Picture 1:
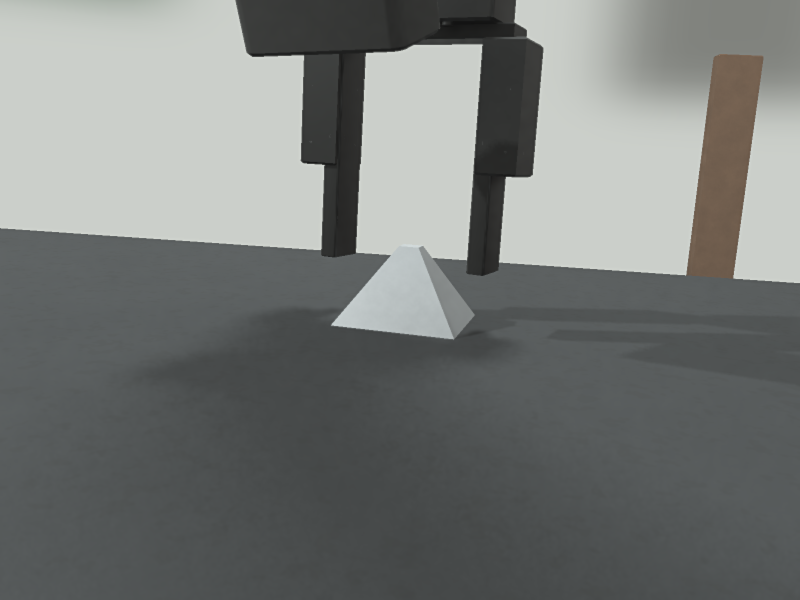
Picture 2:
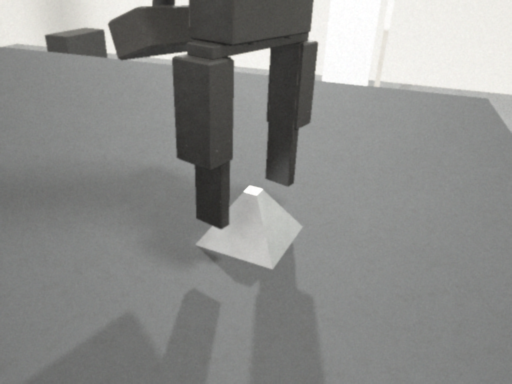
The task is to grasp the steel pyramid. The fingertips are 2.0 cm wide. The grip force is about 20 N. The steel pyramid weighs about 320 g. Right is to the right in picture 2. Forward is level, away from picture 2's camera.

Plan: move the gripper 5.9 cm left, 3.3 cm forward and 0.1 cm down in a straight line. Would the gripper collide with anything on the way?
No
